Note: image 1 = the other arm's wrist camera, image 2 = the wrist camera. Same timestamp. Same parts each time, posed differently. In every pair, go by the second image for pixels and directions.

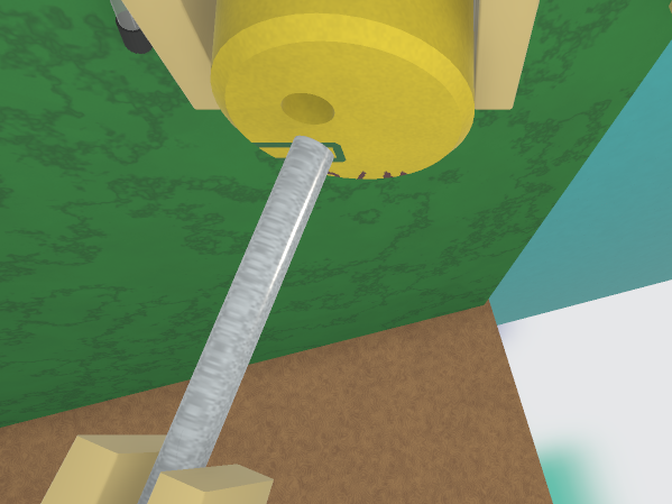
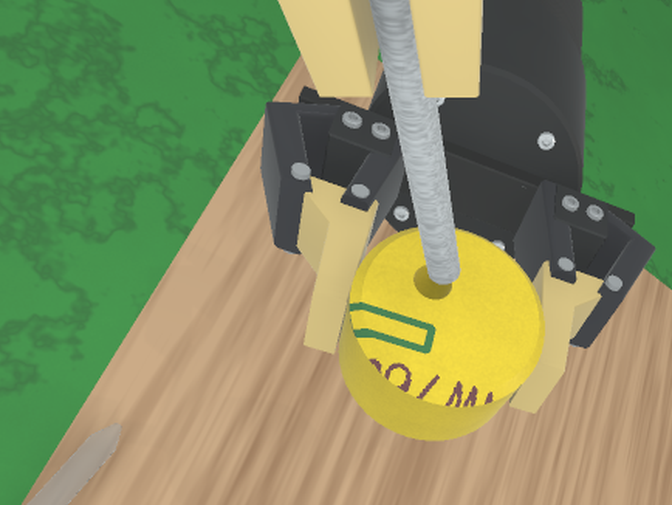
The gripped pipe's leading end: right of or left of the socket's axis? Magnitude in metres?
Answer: right, 0.001 m

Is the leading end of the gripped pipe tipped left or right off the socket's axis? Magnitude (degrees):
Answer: right, 19 degrees

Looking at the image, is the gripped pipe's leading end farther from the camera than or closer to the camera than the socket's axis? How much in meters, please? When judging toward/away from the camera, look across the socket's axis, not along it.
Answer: closer, 0.001 m

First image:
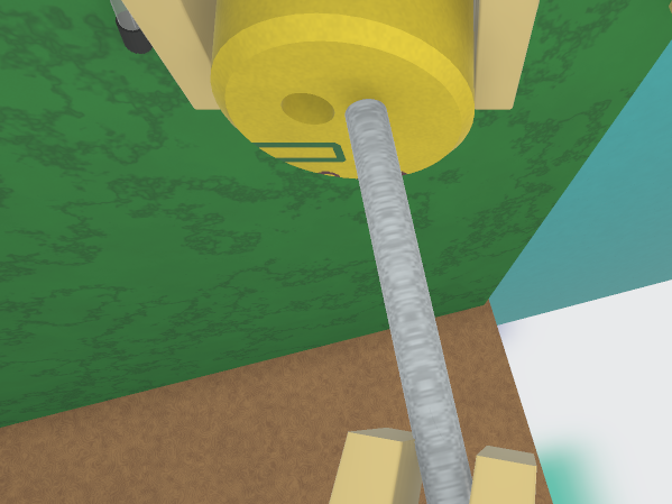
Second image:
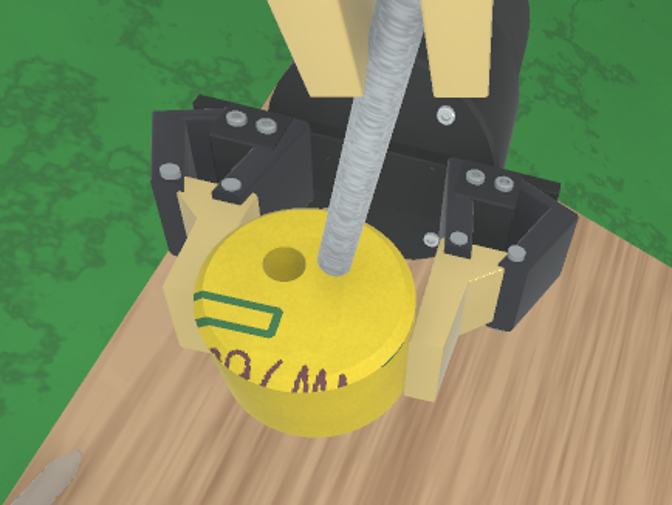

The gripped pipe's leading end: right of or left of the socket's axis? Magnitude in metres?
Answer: right, 0.011 m

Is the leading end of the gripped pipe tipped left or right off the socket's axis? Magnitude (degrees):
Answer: left, 13 degrees

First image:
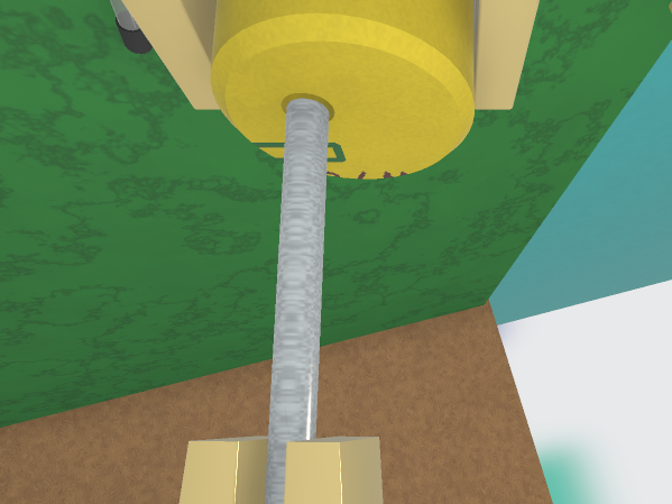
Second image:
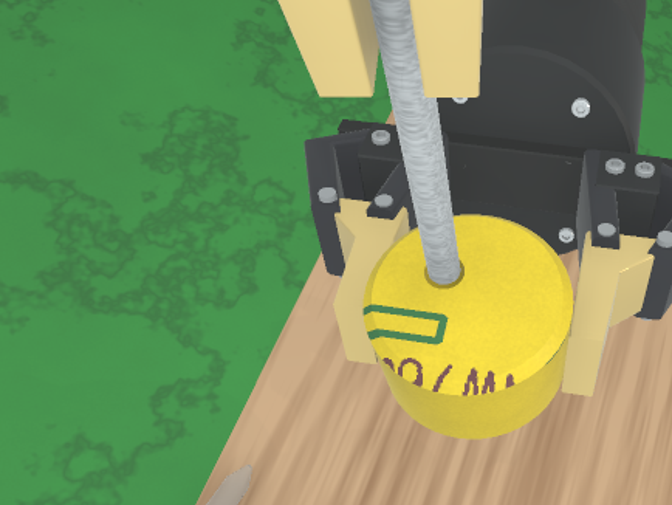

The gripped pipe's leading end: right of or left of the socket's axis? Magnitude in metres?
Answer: 0.000 m

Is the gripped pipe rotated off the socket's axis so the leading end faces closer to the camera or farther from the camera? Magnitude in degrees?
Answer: 0 degrees

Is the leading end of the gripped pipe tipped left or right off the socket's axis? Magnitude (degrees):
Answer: 0 degrees

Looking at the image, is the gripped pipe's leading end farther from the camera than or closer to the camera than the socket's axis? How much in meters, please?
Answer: 0.000 m

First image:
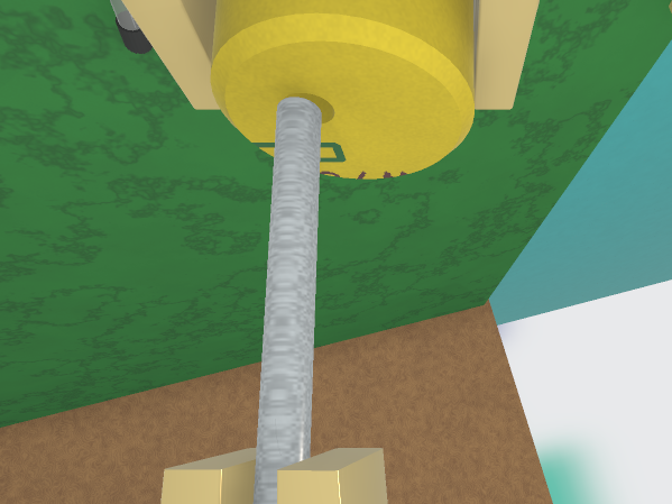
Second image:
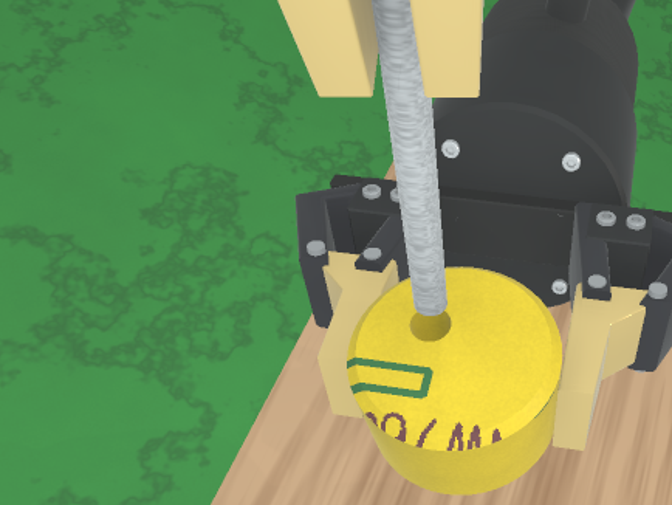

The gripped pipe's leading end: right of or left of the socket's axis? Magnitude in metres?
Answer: right, 0.001 m

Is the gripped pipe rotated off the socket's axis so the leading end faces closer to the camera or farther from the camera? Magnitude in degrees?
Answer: closer, 4 degrees

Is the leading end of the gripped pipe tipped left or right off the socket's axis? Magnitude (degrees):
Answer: left, 4 degrees

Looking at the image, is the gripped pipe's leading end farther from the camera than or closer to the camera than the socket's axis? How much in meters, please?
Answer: farther, 0.003 m
